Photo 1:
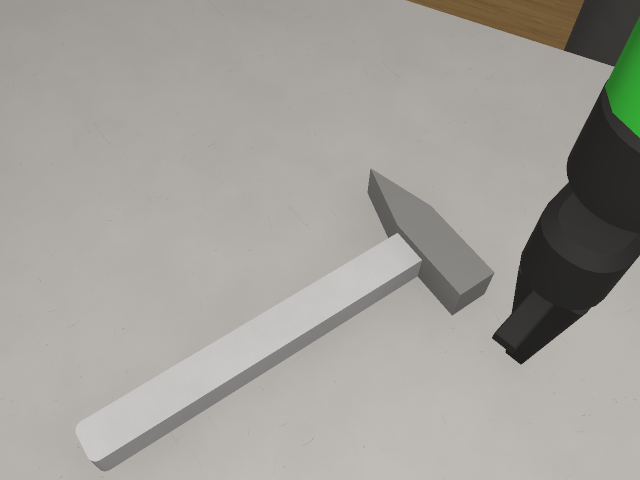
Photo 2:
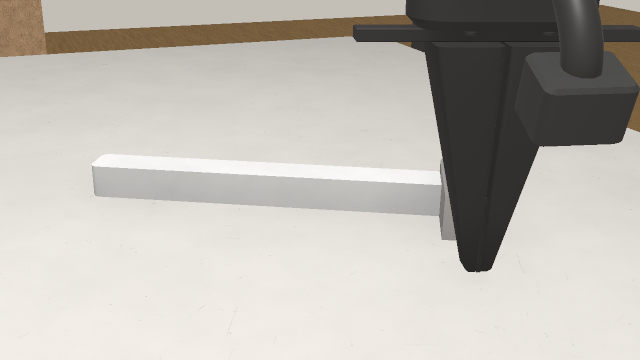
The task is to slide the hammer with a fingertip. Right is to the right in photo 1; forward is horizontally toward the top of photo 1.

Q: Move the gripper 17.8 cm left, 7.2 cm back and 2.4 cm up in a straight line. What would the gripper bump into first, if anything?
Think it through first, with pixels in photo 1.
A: Path of the gripper's tip: (518, 352) to (185, 469)
Height above the table: 0.5 cm to 2.9 cm
Nothing is in the way.
Answer: Nothing
